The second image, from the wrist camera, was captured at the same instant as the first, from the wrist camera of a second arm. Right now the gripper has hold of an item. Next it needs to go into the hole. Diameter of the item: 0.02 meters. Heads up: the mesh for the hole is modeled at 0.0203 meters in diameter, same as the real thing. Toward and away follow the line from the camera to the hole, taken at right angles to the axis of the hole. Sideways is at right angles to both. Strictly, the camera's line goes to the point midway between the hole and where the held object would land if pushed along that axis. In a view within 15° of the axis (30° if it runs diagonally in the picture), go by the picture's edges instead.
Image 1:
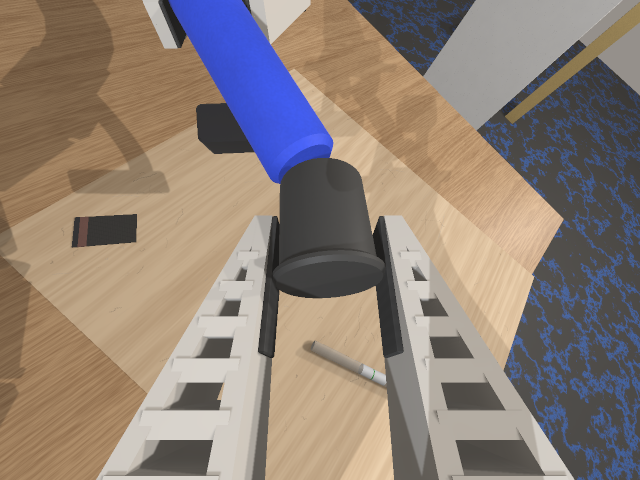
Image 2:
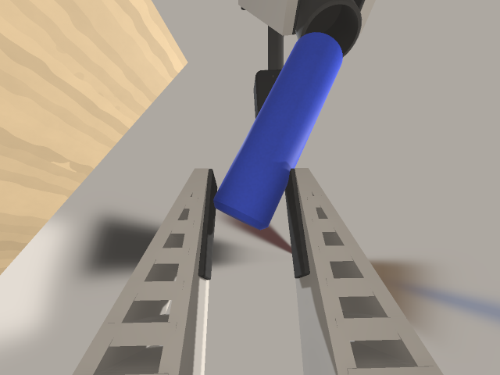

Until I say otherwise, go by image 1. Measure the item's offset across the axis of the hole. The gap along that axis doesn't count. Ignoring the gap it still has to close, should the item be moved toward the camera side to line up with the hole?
No
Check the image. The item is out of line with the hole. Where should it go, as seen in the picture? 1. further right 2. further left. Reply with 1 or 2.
1
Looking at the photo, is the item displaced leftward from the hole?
Yes
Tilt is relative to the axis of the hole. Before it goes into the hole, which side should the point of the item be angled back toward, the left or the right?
It should be angled back toward the left.
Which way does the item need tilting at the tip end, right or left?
Left
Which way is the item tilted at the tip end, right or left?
Right
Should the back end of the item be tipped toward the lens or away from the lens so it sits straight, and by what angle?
Away from the lens, 17.3°
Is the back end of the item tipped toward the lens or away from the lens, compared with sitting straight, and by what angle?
Toward the lens, 17.3°
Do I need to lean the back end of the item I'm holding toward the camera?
No.
